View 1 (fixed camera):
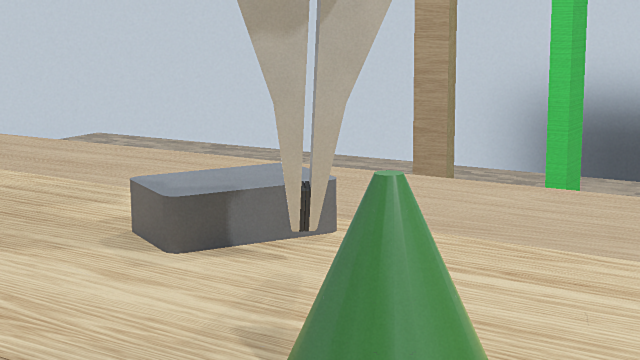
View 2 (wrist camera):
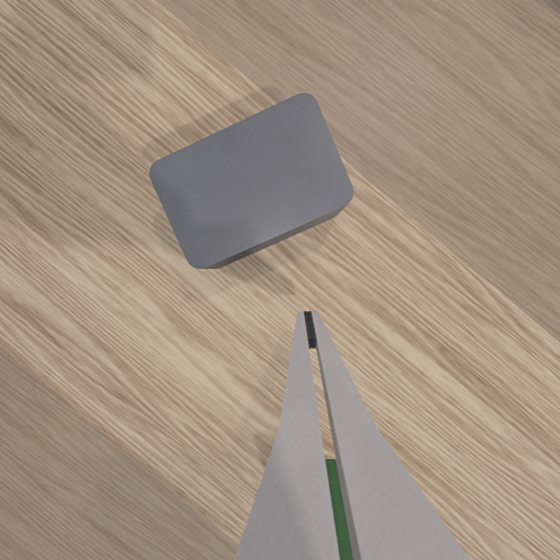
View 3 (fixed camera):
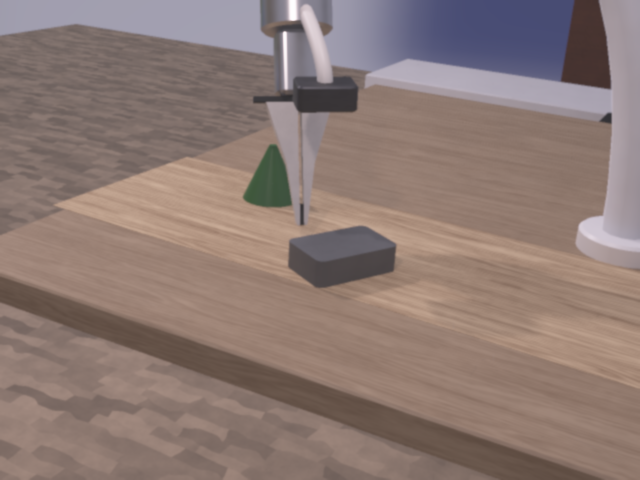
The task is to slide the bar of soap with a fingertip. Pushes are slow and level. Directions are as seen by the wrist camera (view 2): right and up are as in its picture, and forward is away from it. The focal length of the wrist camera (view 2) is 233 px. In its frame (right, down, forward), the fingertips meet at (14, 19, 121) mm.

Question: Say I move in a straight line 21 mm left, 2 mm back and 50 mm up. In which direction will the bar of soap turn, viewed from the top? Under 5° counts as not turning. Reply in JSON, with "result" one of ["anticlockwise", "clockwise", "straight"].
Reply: {"result": "straight"}
